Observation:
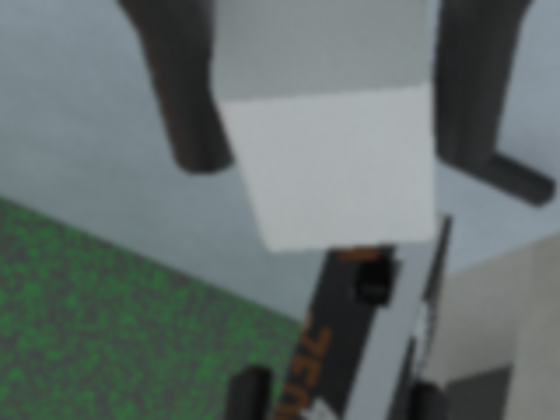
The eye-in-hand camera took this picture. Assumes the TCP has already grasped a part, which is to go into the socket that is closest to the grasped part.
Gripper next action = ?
Tilt the part's back end 5 degrees right, pivoting on its tip. Roll it 18 degrees clockwise, as seen from its back end. Shift the part 2.0 mm right and 0.5 mm away from the camera. Then guide it straight in.
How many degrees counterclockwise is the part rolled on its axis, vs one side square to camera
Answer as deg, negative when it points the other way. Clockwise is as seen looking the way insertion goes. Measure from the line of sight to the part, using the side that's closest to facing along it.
-6
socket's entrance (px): (376, 278)
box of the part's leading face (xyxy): [338, 210, 377, 261]
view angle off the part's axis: 29 degrees
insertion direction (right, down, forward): [0.00, 0.28, 0.96]
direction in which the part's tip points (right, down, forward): [0.08, 0.30, 0.95]
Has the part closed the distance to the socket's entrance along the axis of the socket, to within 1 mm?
no
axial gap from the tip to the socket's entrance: 10.4 mm
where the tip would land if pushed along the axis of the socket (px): (358, 282)
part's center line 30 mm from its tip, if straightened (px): (358, 41)
